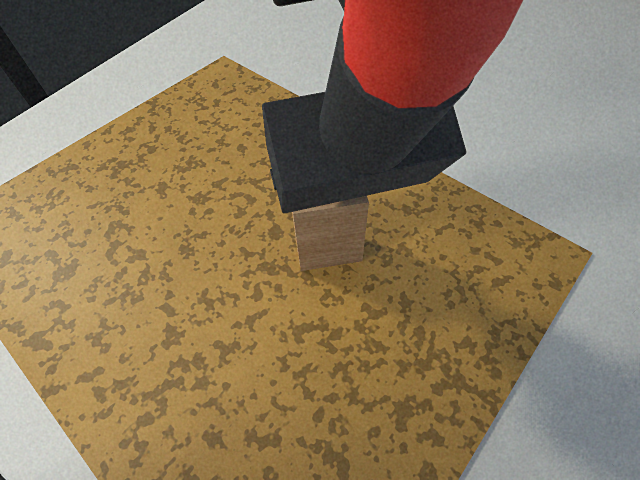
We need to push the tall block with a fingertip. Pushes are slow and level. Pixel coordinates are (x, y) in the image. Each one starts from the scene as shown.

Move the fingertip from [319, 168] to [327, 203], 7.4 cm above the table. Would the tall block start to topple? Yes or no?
Yes

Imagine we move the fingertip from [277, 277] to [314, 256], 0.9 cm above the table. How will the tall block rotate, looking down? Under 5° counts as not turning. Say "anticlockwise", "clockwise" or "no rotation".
no rotation

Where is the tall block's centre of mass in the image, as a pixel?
[328, 226]

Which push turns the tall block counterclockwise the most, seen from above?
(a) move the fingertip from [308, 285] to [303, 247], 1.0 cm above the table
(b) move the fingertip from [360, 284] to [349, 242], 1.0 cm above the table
(b)
